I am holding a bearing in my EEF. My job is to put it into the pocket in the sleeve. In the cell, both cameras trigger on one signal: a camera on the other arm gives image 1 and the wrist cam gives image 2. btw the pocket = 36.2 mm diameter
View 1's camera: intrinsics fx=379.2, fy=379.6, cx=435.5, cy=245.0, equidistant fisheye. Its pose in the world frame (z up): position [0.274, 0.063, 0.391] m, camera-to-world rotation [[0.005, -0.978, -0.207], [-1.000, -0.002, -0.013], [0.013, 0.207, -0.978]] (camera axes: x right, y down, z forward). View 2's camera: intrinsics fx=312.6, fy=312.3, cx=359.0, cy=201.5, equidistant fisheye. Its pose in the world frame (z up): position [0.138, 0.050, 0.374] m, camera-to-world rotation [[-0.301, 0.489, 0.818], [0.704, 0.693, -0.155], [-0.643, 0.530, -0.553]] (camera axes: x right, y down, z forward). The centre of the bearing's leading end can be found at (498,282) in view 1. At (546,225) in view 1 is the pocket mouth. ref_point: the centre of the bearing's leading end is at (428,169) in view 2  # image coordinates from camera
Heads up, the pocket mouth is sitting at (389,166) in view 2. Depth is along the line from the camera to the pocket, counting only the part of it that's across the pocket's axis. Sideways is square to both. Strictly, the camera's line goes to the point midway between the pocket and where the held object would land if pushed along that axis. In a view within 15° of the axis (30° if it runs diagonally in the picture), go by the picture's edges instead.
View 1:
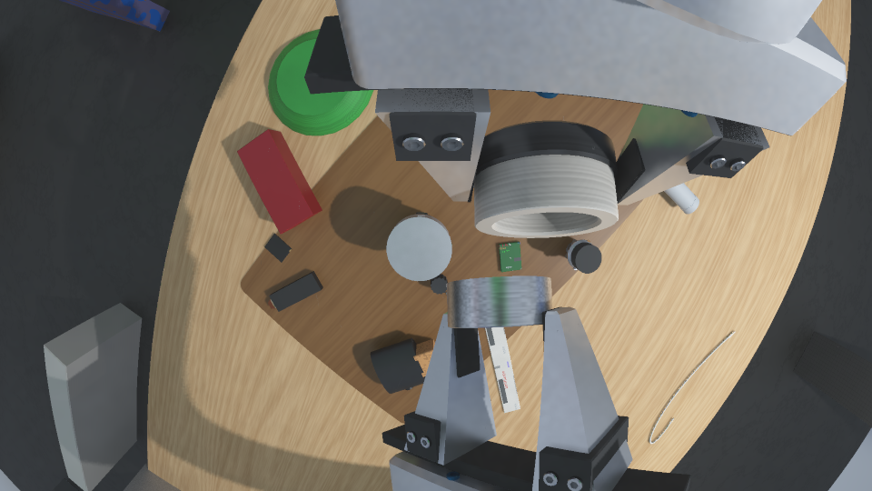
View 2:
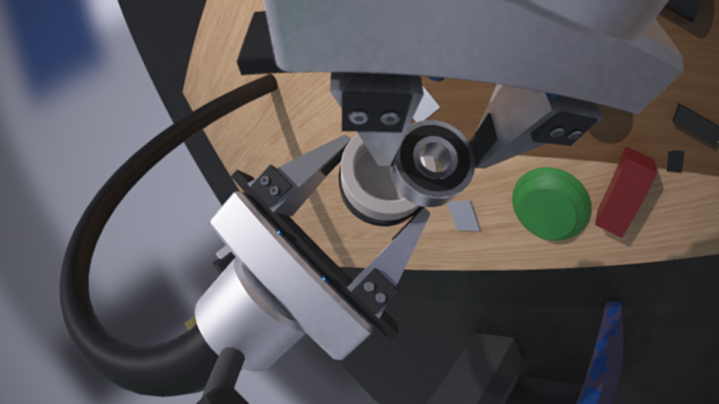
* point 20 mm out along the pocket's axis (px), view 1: (549,283)
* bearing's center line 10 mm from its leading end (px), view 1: (500,311)
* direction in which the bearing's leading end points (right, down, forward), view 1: [-0.02, -0.98, 0.19]
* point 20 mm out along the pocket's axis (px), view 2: (395,150)
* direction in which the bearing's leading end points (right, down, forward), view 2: [-0.01, 0.26, 0.97]
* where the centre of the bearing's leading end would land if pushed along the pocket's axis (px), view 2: (418,182)
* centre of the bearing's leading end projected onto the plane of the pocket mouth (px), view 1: (497,227)

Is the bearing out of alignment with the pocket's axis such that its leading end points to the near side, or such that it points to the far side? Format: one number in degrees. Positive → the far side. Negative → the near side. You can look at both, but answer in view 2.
2

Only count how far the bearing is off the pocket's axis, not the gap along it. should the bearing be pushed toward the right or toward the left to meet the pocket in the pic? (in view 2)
toward the left

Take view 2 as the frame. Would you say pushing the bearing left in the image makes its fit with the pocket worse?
No

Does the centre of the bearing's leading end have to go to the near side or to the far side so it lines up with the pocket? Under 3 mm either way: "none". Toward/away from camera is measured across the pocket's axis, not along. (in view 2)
none

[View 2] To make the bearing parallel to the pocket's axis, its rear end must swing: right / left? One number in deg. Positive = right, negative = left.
2

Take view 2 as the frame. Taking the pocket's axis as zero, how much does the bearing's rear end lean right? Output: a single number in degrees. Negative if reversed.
-2

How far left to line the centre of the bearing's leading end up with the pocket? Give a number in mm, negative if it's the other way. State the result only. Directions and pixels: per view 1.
-17

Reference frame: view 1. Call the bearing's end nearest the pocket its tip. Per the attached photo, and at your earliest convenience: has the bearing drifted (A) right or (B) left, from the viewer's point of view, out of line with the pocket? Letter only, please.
B
